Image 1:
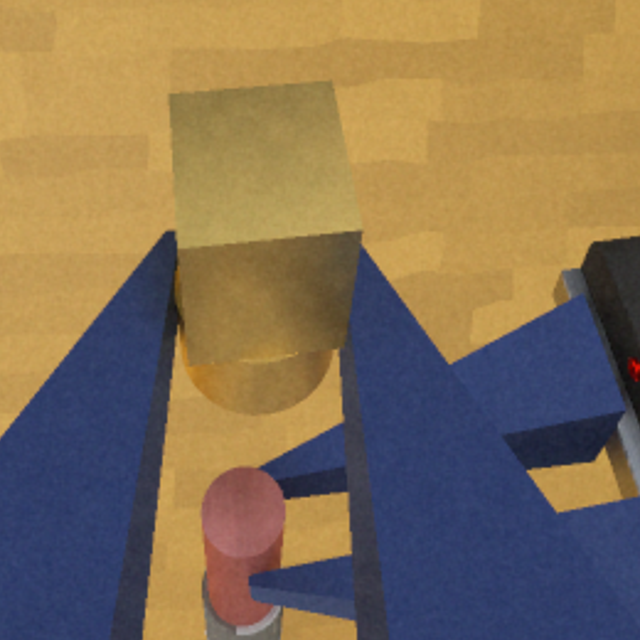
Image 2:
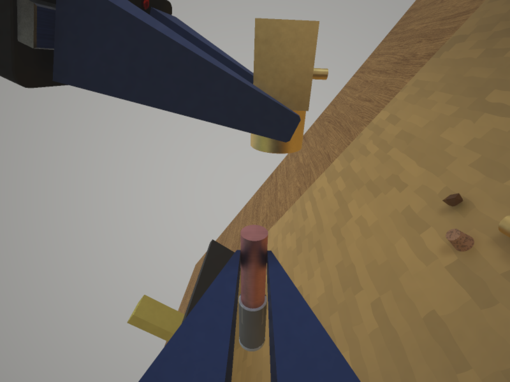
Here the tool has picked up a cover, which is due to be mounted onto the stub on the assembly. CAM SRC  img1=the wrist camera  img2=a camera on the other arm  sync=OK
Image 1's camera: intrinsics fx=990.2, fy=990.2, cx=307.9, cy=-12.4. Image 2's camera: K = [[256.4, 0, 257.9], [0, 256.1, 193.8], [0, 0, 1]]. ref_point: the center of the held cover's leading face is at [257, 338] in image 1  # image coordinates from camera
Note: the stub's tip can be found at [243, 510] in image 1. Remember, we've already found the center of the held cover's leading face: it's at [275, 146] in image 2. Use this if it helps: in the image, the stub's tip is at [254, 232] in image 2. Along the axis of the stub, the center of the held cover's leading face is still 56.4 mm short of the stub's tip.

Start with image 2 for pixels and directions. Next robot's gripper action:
Shift the cover 10 mm to the left and 3 mm away from the viewer. Then slide it straight on.
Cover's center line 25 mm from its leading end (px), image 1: [258, 263]
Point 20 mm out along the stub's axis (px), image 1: [243, 477]
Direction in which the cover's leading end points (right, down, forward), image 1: [-0.04, 0.71, 0.71]
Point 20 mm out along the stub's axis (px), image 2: [254, 204]
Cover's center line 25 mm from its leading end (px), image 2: [279, 93]
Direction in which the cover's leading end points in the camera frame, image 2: [-0.04, 0.89, 0.45]
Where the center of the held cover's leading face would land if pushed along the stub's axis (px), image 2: [270, 236]
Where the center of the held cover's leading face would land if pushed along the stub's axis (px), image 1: [255, 456]
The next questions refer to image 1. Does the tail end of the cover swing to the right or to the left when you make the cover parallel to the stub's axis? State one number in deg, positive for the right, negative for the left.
0.1
